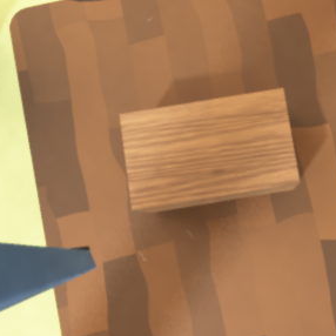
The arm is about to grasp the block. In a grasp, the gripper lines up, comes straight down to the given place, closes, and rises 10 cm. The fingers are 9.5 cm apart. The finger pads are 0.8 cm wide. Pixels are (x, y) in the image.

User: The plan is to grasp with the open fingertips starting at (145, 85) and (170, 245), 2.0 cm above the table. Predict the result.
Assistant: It's held firmly, and lifts cleanly.
